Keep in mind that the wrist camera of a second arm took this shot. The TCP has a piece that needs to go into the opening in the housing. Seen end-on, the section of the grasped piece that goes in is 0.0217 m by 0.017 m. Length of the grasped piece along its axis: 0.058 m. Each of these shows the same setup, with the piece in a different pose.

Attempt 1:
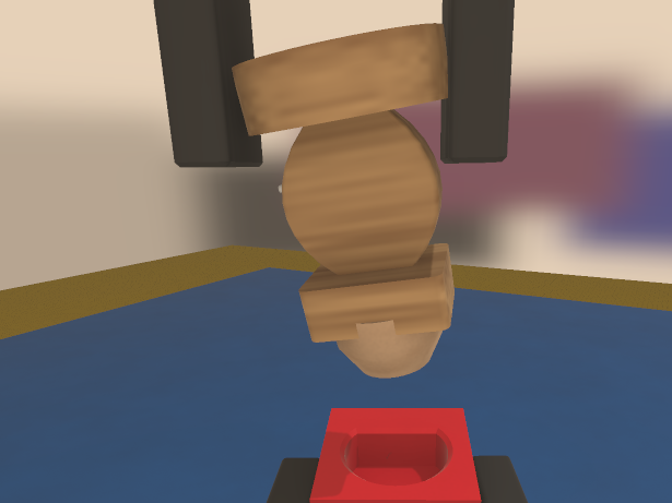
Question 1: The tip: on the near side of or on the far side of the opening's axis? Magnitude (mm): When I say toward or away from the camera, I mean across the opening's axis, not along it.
far side, 0.1 mm
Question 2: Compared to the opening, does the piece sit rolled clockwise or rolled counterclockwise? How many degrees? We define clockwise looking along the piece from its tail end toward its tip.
clockwise, 8 degrees
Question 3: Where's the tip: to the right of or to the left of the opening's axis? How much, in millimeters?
right, 0.1 mm
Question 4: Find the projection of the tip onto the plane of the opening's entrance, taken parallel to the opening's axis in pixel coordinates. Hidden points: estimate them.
(396, 447)
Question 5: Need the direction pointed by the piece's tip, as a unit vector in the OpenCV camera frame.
[0.18, 0.90, 0.39]

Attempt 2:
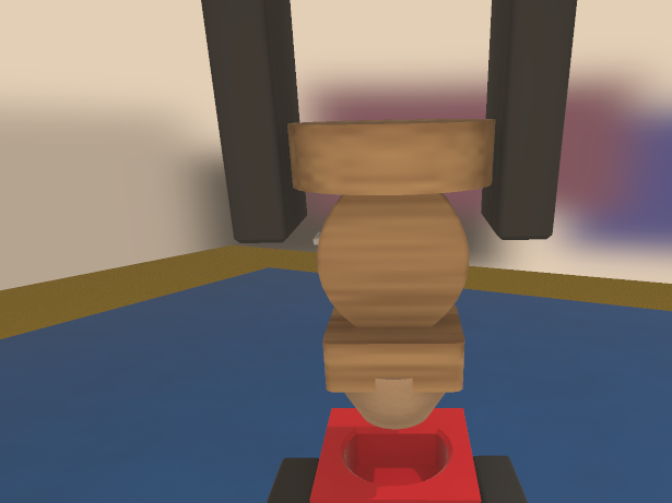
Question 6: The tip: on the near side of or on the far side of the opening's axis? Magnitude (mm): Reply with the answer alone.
0.0 mm
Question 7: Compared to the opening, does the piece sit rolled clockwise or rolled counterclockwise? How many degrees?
0 degrees
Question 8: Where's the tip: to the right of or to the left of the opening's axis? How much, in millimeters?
0.0 mm
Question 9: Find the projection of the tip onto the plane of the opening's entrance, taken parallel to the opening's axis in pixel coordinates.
(396, 447)
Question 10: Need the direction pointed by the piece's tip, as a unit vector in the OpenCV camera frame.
[0.02, 0.92, 0.39]

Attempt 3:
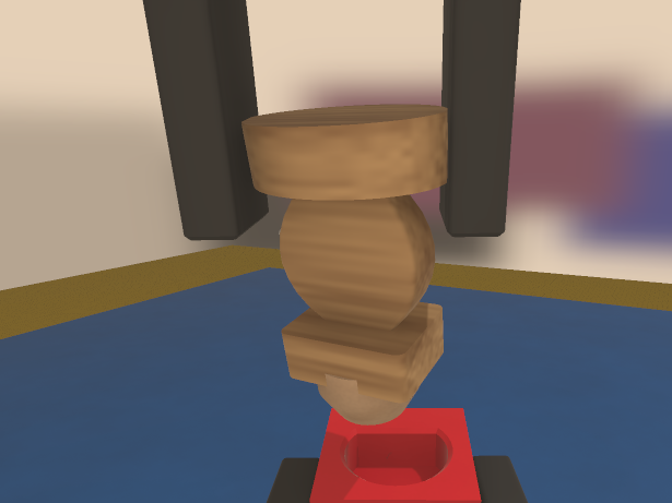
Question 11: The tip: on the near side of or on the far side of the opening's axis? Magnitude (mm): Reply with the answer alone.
far side, 0.1 mm
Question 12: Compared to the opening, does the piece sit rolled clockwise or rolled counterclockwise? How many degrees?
clockwise, 25 degrees
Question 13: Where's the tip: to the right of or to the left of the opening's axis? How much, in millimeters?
left, 4.9 mm
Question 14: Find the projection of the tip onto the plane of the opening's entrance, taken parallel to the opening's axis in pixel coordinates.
(374, 448)
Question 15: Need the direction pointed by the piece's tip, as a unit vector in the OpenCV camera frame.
[0.08, 0.88, 0.48]

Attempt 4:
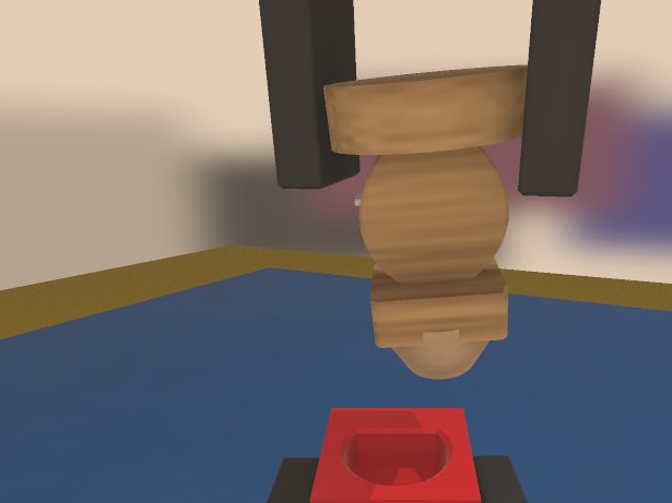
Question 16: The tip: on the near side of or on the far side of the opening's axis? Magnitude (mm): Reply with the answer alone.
far side, 8.6 mm
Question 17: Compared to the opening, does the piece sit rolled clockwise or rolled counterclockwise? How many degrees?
0 degrees
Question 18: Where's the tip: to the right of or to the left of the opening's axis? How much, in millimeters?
right, 9.7 mm
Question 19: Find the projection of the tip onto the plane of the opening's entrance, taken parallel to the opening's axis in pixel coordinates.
(438, 426)
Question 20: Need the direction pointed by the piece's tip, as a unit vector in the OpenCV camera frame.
[0.09, 0.88, 0.47]

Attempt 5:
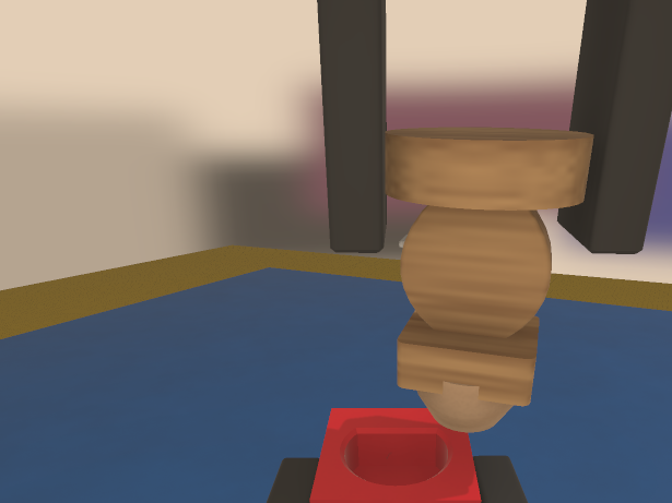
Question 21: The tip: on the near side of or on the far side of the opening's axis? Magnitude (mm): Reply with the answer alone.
far side, 3.1 mm
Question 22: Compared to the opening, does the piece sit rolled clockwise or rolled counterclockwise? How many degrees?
clockwise, 15 degrees
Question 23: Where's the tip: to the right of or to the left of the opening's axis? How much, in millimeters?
right, 15.1 mm
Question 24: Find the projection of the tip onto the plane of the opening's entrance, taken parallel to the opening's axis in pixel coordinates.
(463, 441)
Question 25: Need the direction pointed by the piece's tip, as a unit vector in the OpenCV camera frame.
[0.00, 0.90, 0.43]

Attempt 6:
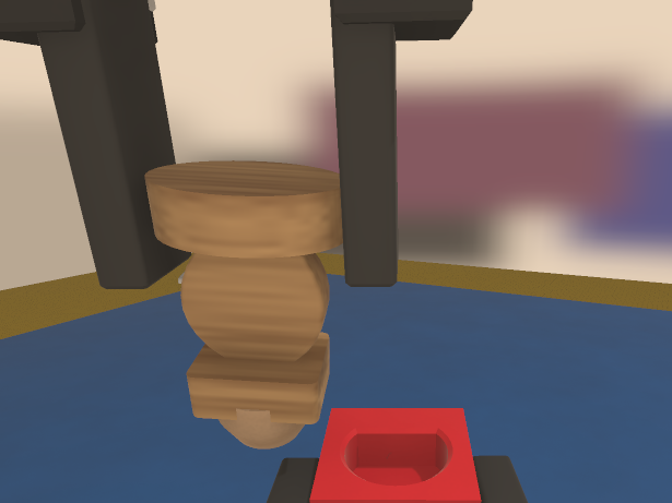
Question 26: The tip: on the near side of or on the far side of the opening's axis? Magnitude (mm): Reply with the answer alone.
far side, 10.4 mm
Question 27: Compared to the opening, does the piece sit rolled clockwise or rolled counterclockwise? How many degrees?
0 degrees
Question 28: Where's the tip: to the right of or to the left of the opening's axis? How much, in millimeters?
left, 28.3 mm
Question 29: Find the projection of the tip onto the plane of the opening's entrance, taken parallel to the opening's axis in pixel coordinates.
(269, 433)
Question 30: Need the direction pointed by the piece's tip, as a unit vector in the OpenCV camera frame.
[-0.05, 0.87, 0.49]

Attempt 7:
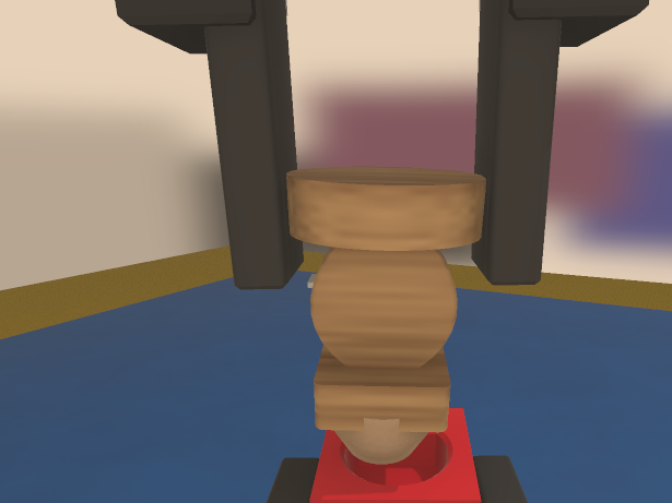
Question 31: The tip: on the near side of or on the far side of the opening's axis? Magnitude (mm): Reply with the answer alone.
far side, 0.3 mm
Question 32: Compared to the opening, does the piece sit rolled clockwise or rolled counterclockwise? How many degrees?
counterclockwise, 1 degree
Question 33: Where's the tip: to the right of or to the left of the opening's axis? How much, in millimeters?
left, 3.3 mm
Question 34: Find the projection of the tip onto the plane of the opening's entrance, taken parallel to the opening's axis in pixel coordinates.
(381, 447)
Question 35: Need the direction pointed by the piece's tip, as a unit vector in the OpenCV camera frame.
[-0.02, 0.92, 0.40]

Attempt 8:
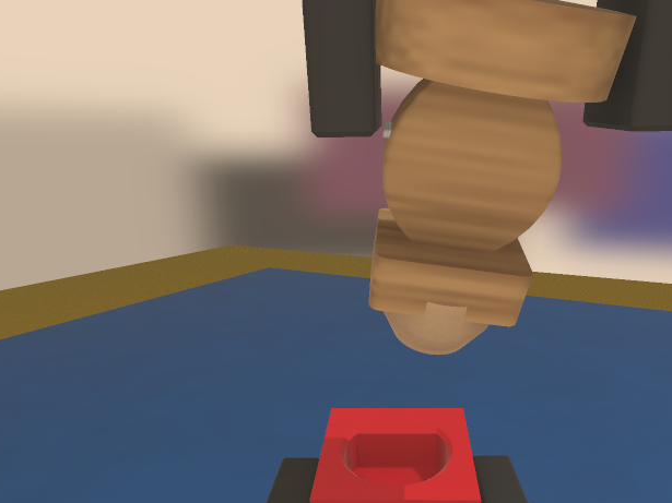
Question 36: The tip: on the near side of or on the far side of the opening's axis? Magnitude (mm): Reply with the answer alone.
near side, 0.2 mm
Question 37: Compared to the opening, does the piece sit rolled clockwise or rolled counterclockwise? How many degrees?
counterclockwise, 2 degrees
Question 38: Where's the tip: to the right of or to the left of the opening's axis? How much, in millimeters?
right, 7.0 mm
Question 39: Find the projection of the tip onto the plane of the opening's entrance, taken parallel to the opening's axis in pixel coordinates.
(427, 448)
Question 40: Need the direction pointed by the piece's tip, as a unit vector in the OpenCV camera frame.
[-0.14, 0.81, 0.58]
